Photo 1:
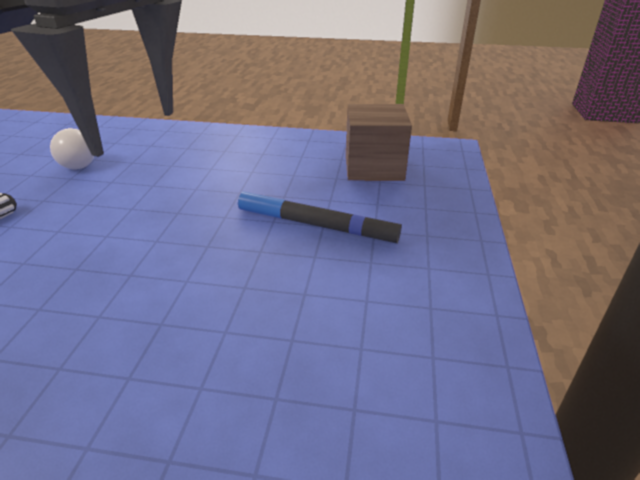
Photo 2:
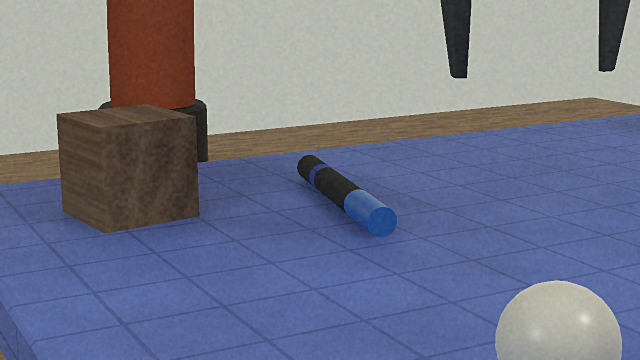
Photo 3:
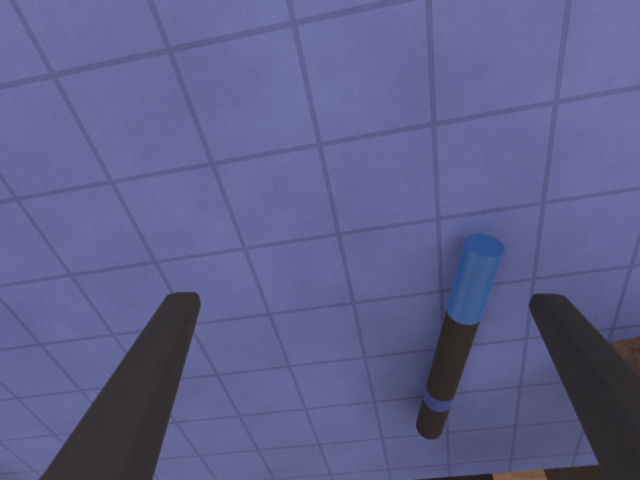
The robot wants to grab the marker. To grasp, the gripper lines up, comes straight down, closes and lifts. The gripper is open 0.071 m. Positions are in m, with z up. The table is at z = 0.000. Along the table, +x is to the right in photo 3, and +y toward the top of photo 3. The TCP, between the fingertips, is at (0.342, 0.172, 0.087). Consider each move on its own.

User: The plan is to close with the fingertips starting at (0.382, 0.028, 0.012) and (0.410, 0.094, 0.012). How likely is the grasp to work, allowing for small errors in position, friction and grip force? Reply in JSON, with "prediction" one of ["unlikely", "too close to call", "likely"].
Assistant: {"prediction": "unlikely"}

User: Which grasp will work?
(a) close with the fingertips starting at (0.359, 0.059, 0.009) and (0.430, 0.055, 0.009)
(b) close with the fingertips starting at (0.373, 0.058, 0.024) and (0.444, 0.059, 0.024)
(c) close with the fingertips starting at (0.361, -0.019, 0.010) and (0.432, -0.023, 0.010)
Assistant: (a)

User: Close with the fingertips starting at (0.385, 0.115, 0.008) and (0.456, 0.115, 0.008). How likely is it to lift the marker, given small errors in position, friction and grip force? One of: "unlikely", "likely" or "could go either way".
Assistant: could go either way

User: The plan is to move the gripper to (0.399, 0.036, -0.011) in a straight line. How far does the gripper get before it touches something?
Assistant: About 0.158 m

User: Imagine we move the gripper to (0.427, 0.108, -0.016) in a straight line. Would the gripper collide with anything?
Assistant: Yes

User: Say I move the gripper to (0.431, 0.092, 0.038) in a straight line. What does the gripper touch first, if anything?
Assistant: Nothing
